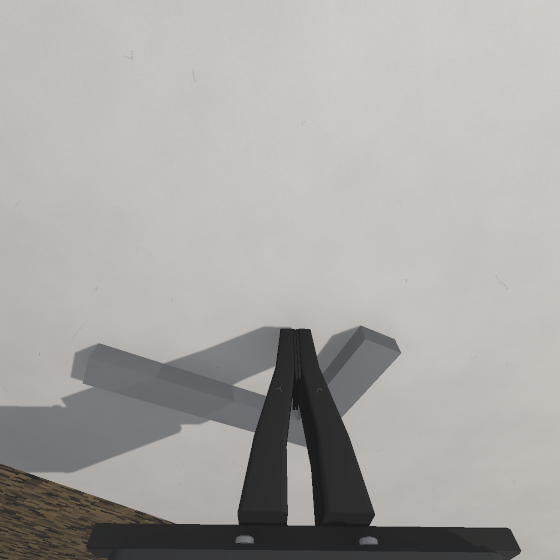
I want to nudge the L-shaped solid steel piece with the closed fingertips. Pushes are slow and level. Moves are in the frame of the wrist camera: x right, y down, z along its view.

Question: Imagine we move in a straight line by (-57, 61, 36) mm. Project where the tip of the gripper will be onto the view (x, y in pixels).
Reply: (200, 430)

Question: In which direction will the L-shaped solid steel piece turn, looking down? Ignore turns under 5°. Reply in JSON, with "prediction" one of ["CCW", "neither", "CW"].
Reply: {"prediction": "CCW"}

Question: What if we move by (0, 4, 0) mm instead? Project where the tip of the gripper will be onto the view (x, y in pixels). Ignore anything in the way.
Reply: (294, 353)

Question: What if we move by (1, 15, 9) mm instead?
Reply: (295, 368)

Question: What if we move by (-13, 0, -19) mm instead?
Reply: (267, 354)

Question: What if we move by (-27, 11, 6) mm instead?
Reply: (242, 364)

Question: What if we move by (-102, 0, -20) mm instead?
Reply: (65, 354)
